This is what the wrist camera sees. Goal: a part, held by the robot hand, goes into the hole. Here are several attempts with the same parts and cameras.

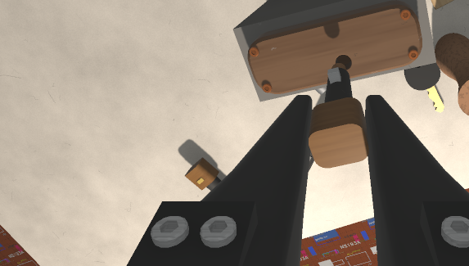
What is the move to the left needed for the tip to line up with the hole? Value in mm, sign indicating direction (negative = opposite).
-2
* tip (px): (338, 69)
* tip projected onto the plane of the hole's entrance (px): (340, 62)
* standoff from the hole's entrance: 10 mm

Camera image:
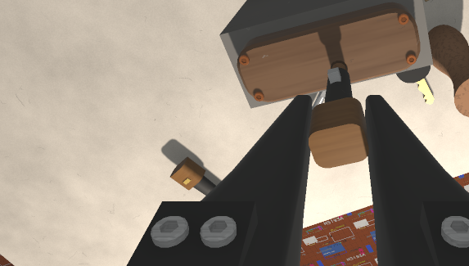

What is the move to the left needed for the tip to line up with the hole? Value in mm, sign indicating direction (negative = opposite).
0
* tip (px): (338, 69)
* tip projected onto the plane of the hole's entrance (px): (338, 68)
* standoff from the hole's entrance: 1 mm

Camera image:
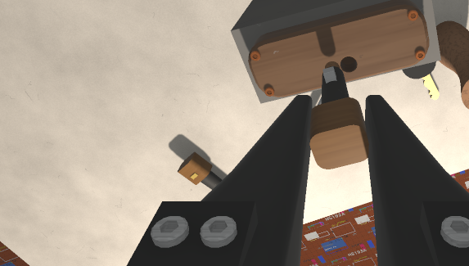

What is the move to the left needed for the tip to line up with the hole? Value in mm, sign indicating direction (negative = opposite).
-8
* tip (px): (332, 67)
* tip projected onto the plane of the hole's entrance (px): (332, 63)
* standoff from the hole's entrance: 4 mm
